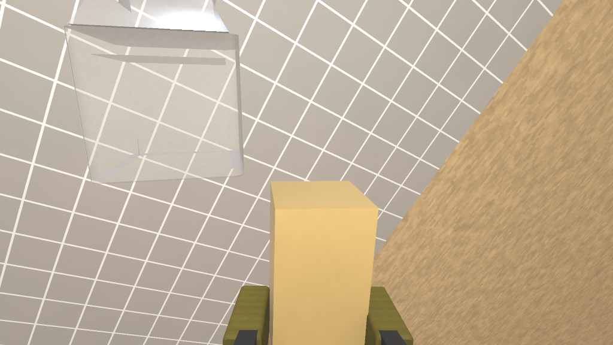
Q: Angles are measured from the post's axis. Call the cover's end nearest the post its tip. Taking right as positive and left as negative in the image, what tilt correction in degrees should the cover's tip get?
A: -2°

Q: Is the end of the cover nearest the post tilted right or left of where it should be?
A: right

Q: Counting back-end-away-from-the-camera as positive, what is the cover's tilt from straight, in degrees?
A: -2 degrees

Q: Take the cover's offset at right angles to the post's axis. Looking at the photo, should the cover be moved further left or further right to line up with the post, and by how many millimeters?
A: Further right, 28.1 mm

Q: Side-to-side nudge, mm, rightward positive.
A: 28.1 mm
